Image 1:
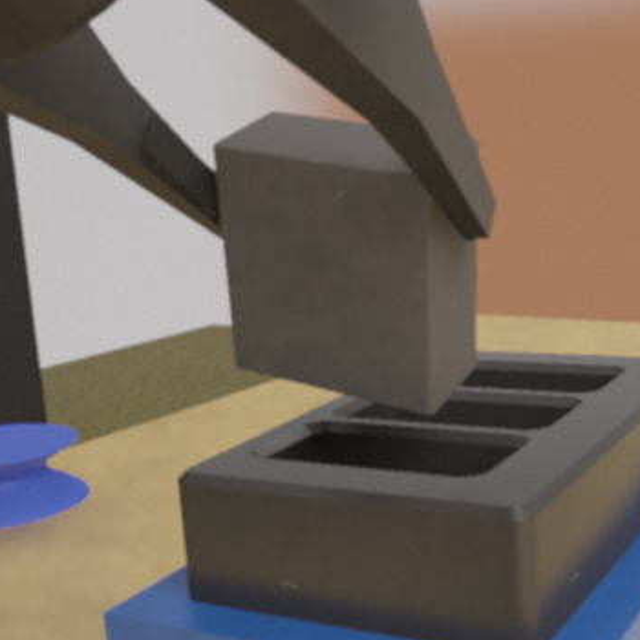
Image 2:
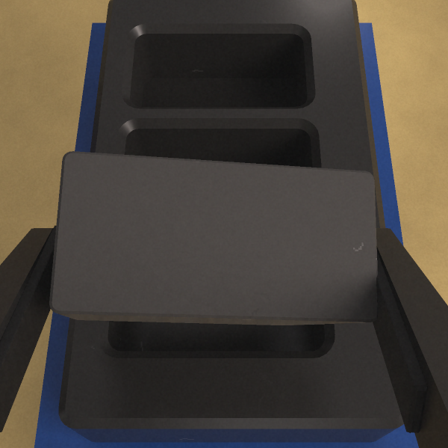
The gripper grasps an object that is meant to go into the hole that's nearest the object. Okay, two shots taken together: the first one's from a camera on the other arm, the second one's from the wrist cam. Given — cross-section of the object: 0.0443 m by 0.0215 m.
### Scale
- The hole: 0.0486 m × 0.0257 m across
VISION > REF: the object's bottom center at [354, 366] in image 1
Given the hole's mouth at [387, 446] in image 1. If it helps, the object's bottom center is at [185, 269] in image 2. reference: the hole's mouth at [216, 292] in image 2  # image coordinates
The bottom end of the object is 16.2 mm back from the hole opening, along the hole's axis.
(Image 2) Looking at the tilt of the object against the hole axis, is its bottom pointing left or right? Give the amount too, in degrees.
left, 8 degrees
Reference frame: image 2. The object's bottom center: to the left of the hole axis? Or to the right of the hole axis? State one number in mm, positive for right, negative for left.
-6.1
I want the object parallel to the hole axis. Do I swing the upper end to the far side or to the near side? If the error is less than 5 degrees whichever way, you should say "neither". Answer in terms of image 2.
far side
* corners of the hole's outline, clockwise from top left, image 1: [252, 454], [317, 421], [524, 437], [473, 475]
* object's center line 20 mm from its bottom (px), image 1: [350, 276]
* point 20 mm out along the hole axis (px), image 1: [381, 348]
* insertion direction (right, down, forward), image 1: [0.07, 0.98, 0.21]
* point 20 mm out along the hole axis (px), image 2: [214, 260]
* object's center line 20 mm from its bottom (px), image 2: [198, 258]
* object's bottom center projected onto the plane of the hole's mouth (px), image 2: [189, 294]
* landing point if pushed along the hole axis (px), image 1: [360, 444]
